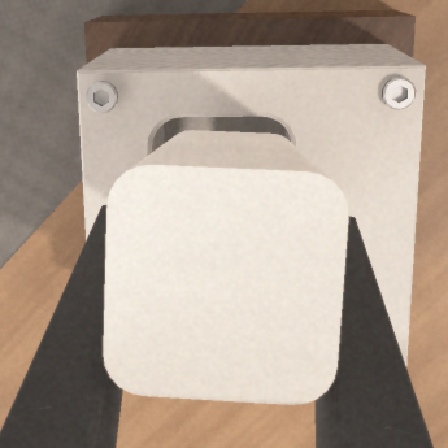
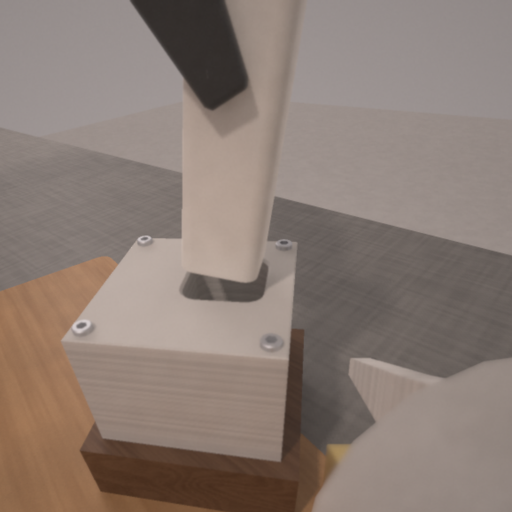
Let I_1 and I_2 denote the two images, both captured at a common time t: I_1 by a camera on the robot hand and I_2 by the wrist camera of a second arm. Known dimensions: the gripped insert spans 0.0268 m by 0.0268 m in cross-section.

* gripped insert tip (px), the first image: [229, 195]
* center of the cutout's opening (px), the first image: [221, 186]
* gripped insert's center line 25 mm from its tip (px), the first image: [228, 211]
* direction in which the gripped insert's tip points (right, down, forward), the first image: [0.07, -0.18, 0.98]
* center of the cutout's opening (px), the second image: [226, 276]
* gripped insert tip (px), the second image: [225, 257]
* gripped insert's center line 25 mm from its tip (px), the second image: [231, 189]
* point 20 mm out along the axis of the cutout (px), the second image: [223, 227]
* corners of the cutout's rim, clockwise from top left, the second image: [196, 256], [270, 258], [262, 301], [177, 297]
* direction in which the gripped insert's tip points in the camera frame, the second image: [-0.06, 0.74, 0.67]
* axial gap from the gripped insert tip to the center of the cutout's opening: 9.0 mm
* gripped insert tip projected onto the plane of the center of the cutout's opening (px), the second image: [226, 279]
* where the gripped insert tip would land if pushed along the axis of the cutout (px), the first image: [229, 185]
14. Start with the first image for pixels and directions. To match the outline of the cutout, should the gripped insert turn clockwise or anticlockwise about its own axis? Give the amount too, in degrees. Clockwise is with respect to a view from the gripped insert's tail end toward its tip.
3° anticlockwise
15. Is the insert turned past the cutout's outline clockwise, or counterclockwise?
clockwise
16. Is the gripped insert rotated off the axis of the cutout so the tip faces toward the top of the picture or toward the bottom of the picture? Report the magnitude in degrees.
8° down
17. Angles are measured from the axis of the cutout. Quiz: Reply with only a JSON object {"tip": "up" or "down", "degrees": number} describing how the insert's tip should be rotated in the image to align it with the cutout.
{"tip": "up", "degrees": 8}
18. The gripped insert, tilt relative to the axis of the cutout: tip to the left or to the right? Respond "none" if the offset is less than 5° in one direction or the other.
none
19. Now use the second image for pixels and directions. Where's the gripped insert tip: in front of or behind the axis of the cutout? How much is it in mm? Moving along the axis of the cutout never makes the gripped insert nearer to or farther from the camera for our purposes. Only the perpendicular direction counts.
1.8 mm in front
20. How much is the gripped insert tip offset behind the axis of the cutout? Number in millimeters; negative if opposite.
-1.8
